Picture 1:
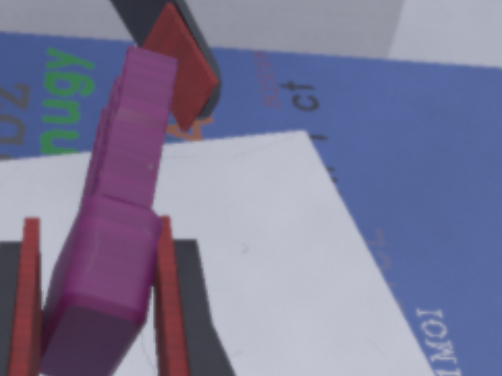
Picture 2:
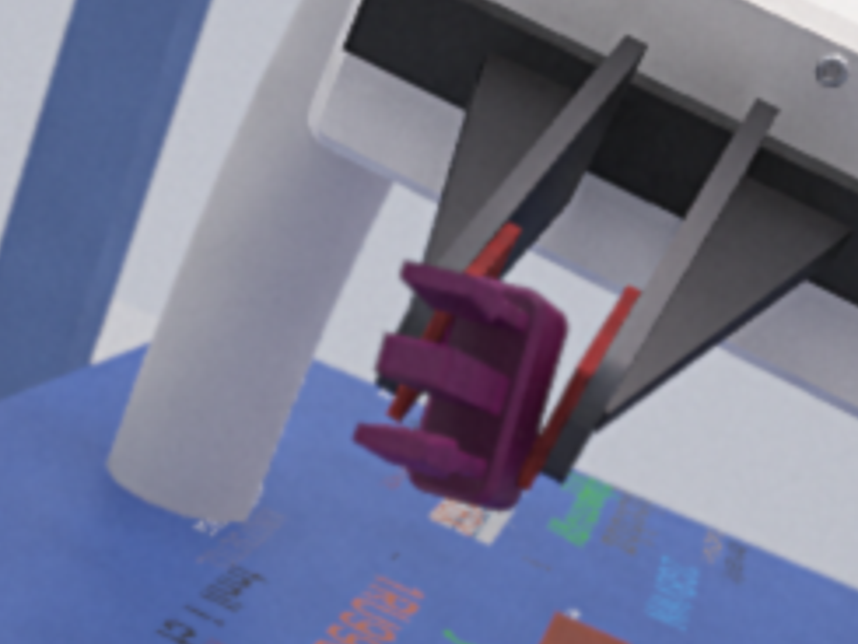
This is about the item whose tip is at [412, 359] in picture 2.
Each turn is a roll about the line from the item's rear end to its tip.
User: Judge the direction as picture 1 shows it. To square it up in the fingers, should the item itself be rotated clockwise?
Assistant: no
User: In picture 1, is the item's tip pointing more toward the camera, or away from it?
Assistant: away
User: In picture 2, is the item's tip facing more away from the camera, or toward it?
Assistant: toward
